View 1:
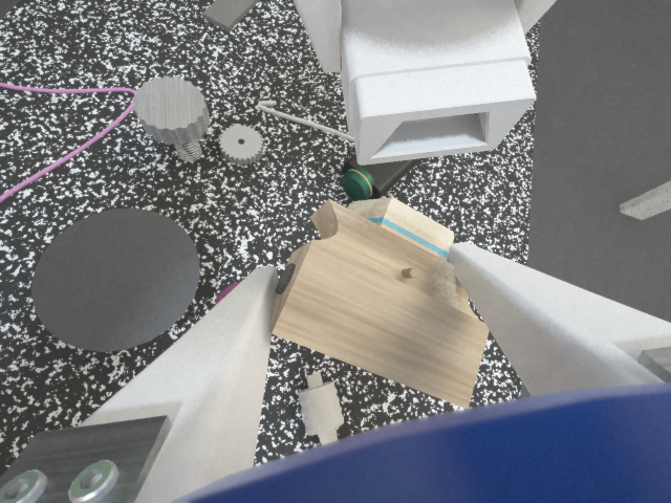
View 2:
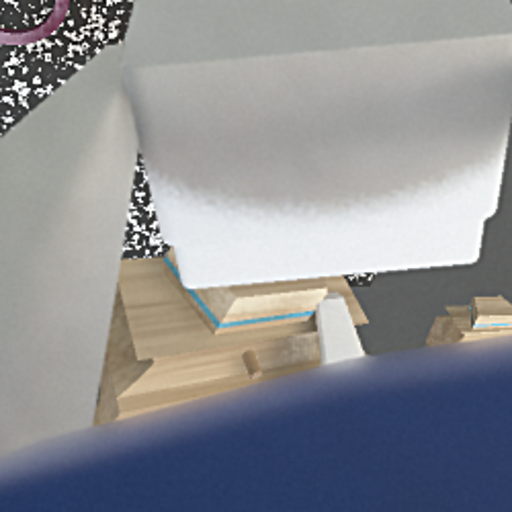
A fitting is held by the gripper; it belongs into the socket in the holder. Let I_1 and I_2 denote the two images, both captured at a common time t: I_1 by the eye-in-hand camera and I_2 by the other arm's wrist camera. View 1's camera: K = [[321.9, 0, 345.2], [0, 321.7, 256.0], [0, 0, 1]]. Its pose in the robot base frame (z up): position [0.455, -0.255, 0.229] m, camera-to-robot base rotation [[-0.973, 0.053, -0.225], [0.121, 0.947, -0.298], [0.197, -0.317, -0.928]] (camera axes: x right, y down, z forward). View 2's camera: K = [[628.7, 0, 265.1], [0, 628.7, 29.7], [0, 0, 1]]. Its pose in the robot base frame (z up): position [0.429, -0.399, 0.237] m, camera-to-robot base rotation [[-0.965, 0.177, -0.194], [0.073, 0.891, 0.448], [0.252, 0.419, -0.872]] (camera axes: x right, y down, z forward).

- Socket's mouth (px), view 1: (437, 135)
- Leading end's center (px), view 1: (410, 220)
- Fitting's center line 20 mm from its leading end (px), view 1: (390, 276)
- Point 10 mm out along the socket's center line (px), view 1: (443, 164)
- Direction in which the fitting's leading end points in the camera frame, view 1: [0.37, -0.90, 0.24]
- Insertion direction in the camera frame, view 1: [-0.13, -0.97, 0.22]
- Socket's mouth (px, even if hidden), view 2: (321, 213)
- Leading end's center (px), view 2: (269, 260)
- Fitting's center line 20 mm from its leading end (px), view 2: (232, 317)
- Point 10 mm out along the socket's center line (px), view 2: (322, 250)
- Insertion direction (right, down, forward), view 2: [-0.07, -0.85, -0.52]
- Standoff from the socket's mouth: 23.5 mm
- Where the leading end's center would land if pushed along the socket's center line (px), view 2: (260, 181)
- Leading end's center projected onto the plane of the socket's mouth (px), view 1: (398, 155)
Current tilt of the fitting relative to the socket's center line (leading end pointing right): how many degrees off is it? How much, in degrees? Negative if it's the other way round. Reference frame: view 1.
+27
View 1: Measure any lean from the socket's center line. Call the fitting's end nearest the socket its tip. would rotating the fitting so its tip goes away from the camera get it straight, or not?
no
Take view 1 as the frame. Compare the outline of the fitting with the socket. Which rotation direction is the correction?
Counterclockwise
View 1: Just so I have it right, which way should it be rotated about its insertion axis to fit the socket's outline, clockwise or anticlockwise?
Anticlockwise
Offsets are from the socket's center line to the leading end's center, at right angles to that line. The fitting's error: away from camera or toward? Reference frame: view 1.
Away from the camera.
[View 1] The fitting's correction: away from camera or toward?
Toward the camera.
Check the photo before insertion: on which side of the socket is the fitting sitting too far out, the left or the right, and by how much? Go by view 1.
The left, 13.1 mm
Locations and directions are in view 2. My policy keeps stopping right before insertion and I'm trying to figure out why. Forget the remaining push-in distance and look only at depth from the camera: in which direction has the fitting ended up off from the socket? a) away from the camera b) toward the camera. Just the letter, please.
a
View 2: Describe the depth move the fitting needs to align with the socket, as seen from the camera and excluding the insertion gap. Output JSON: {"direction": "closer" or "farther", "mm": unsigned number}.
{"direction": "closer", "mm": 9.3}
